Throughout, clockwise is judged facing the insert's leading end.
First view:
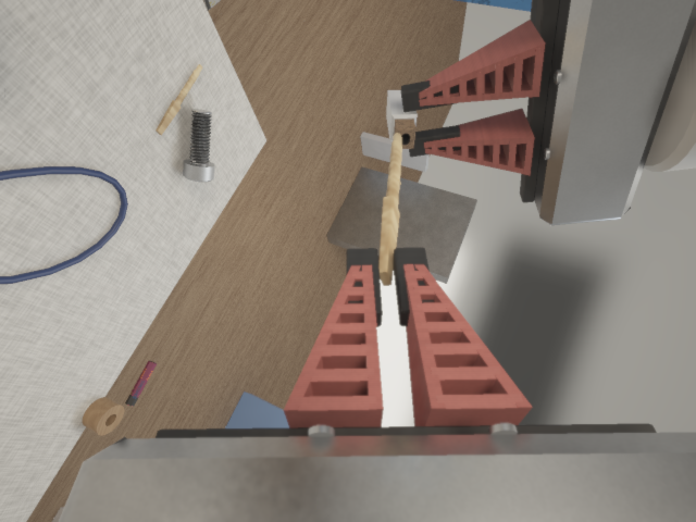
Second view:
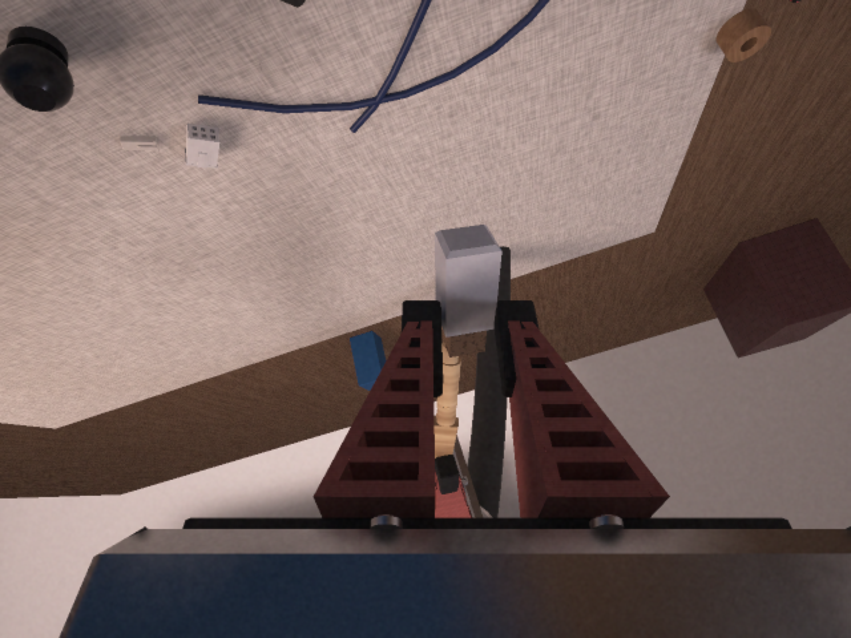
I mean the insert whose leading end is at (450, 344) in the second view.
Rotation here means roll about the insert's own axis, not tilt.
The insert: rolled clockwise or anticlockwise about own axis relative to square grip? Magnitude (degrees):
Clockwise, 18°
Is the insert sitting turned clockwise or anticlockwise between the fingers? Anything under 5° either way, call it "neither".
Clockwise
